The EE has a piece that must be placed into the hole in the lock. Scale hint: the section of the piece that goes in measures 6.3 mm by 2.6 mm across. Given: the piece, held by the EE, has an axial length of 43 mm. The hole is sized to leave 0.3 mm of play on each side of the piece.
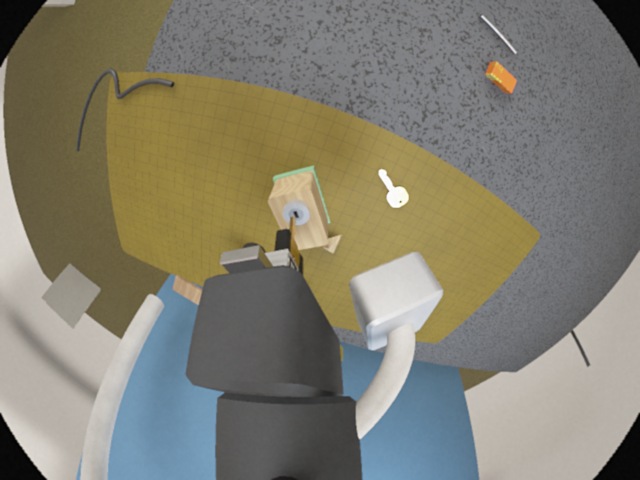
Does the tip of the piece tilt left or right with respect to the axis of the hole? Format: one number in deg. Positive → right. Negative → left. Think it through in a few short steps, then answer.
Tip at [293, 217]
30 mm back along its center line: [291, 247]
If it were straight, that would be at [288, 243]
The difference has a component of 4.0 px right
At about 1.5 px/mm, that's 4.0 / 1.5 = 2.7 mm
Its rear end leans asin(2.7 / 30) = 5° that way, so its tip points left
Answer: -5

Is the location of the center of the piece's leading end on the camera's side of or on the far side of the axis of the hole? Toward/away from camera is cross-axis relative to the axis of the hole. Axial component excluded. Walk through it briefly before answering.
Tip at [293, 217], hole at [296, 214]
Gap along the axis ≈ 9.1 mm
Pushed straight in, it lands at [294, 210]
Its miss has a component of 4.0 px towards the camera
Scale that way ≈ 1.01 px/mm
Offset = 4.0 / 1.01 = 4.0 mm
Answer: Camera's side
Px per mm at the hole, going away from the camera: 1.0
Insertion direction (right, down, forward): [0.02, -0.67, 0.74]
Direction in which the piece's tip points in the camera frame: [-0.04, -0.75, 0.67]
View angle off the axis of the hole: 36°
